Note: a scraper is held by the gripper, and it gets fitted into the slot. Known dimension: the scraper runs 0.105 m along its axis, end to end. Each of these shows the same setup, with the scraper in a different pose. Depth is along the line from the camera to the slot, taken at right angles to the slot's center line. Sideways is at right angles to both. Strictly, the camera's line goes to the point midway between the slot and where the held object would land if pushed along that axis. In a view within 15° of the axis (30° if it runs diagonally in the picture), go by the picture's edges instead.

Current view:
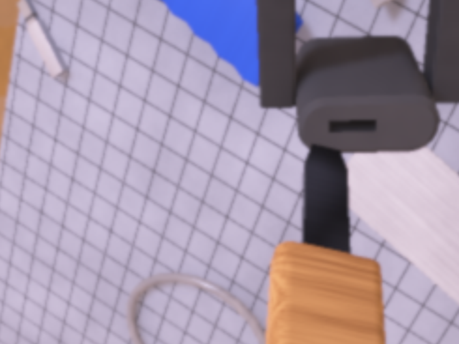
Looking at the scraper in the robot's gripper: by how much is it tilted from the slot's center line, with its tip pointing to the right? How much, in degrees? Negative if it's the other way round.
4
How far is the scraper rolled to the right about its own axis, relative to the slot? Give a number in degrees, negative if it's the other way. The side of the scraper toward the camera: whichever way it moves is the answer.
16
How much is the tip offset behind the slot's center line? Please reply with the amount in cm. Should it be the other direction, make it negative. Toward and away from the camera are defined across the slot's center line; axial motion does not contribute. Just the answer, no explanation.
0.27
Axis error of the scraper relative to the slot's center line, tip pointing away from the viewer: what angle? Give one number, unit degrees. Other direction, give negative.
-12
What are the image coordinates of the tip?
(325, 148)

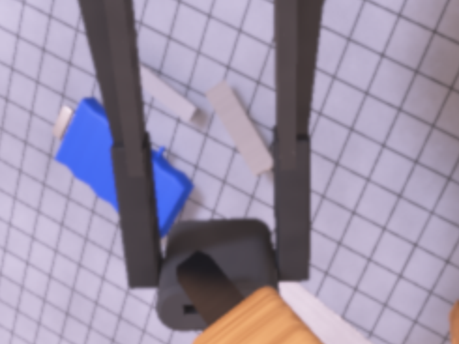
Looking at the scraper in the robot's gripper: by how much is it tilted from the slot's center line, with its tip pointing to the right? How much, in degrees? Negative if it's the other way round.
-17
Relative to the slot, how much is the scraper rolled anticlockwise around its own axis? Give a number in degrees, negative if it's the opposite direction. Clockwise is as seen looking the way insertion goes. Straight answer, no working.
31
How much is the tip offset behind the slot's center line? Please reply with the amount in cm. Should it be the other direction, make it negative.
-1.47
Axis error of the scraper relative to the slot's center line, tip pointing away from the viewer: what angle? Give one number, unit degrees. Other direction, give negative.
2
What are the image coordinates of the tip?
(187, 259)

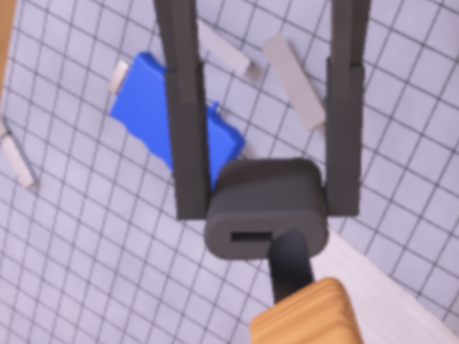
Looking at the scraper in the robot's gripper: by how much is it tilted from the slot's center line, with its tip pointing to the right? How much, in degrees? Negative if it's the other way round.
-5
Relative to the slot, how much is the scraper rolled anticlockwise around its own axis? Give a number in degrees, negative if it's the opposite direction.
30
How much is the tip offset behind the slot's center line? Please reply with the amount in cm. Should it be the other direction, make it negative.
-0.37
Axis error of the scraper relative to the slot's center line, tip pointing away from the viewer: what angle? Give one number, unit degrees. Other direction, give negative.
-3
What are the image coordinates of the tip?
(283, 235)

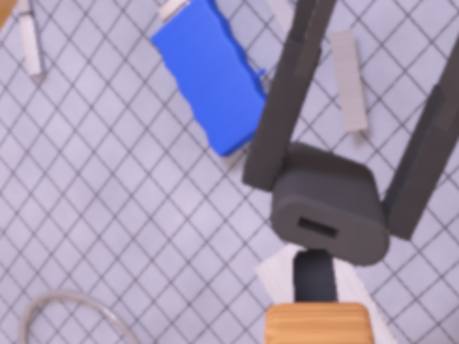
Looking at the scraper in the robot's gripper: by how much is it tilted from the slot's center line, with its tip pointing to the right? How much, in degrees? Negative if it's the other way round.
-1
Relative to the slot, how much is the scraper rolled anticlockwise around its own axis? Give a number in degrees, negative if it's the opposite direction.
21
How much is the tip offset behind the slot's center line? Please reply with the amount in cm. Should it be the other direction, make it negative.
0.23
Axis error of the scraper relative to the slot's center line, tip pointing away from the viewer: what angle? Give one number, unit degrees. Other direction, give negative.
1
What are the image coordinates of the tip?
(311, 250)

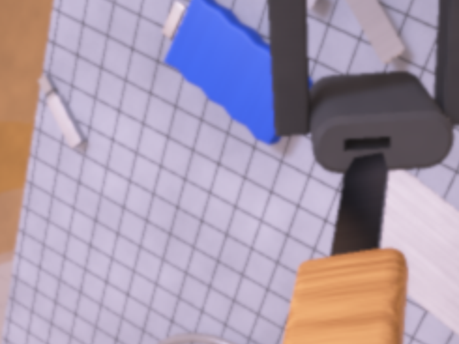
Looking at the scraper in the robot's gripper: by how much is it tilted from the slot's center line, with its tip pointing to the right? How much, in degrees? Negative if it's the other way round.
14
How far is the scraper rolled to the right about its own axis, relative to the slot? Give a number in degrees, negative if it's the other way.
-13
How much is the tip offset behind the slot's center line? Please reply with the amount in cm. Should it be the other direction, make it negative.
0.22
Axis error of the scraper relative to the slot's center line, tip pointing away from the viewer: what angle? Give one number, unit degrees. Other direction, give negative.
-13
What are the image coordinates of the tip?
(368, 156)

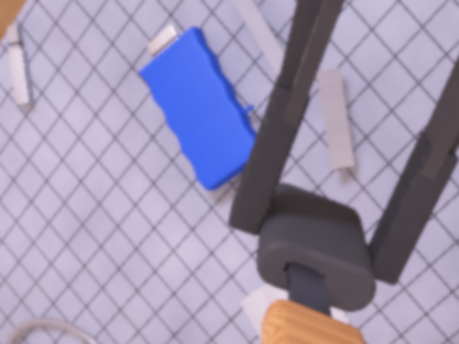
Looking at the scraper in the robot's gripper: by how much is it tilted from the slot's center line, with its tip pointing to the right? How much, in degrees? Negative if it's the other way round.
-1
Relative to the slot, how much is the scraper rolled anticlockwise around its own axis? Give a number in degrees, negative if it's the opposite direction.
-3
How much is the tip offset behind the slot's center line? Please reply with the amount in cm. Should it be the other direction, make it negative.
-0.32
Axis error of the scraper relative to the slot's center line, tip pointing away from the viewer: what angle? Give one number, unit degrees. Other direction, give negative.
3
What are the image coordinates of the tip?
(304, 267)

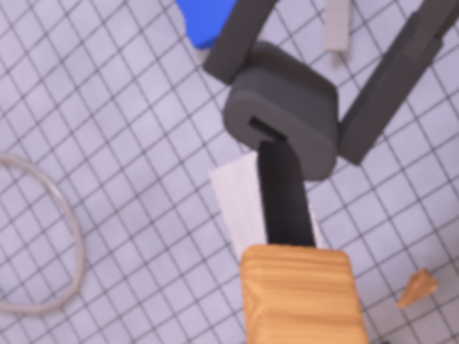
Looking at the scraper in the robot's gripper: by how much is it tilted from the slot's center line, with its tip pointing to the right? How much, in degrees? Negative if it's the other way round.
-12
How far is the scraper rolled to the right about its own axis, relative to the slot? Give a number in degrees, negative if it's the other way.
-21
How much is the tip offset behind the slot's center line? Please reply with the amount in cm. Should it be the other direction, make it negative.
-0.68
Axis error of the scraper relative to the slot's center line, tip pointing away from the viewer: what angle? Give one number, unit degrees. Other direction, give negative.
-12
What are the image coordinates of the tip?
(274, 142)

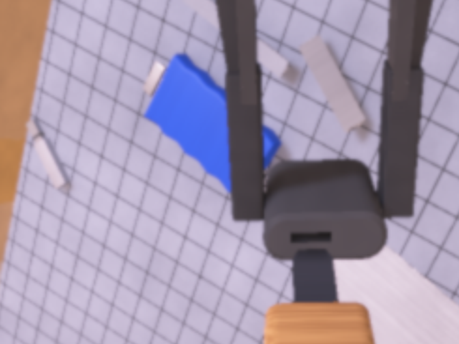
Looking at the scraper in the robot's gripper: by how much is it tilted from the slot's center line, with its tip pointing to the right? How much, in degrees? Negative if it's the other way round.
0
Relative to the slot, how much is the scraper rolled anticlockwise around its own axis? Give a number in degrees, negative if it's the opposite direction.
0
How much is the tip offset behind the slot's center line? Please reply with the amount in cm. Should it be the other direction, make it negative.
0.00
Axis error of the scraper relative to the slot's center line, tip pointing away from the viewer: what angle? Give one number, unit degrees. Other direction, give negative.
0
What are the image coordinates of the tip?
(311, 250)
